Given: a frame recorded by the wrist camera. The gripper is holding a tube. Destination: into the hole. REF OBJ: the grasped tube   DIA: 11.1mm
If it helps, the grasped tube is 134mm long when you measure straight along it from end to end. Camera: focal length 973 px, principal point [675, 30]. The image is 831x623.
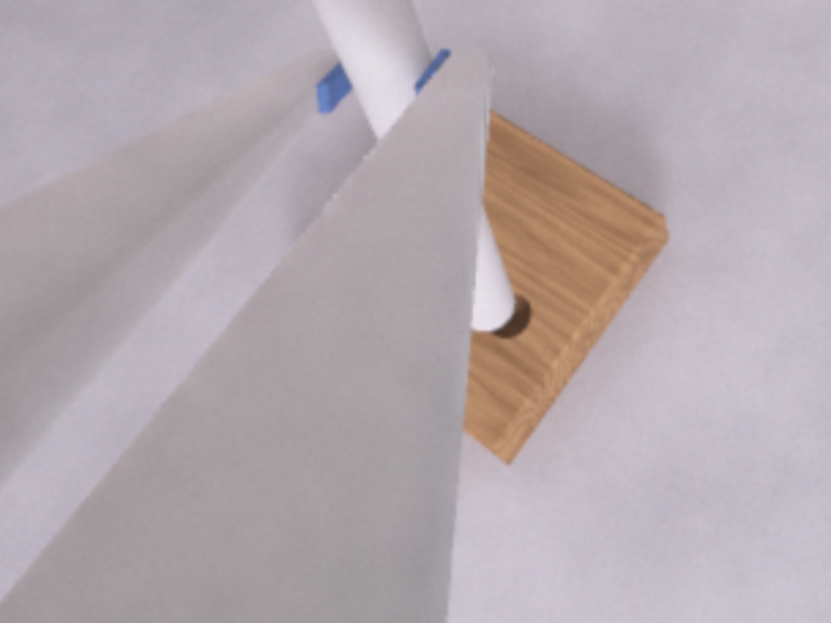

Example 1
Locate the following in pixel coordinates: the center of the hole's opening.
[508, 315]
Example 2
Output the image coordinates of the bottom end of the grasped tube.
[487, 304]
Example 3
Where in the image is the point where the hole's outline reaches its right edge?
[531, 314]
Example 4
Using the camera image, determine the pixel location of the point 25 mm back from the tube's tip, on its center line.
[467, 254]
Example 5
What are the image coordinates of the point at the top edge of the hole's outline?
[510, 292]
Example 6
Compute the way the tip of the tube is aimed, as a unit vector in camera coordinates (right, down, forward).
[0.00, 0.60, 0.80]
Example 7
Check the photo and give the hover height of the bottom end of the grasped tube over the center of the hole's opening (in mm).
36.0
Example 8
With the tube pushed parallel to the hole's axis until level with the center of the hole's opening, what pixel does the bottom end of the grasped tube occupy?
[522, 354]
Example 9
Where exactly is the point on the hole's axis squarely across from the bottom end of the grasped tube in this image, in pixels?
[472, 261]
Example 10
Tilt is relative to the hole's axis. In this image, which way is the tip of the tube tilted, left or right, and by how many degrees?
Left, 4 degrees
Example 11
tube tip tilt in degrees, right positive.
-4
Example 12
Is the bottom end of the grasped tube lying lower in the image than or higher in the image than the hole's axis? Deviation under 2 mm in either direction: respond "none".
Lower
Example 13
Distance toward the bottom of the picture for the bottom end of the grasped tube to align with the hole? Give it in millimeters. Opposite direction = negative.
-9.5
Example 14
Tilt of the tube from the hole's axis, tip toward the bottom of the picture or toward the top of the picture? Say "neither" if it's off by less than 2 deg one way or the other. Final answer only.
Down
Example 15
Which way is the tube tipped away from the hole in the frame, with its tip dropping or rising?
dropping
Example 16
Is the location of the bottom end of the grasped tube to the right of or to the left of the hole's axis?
Right
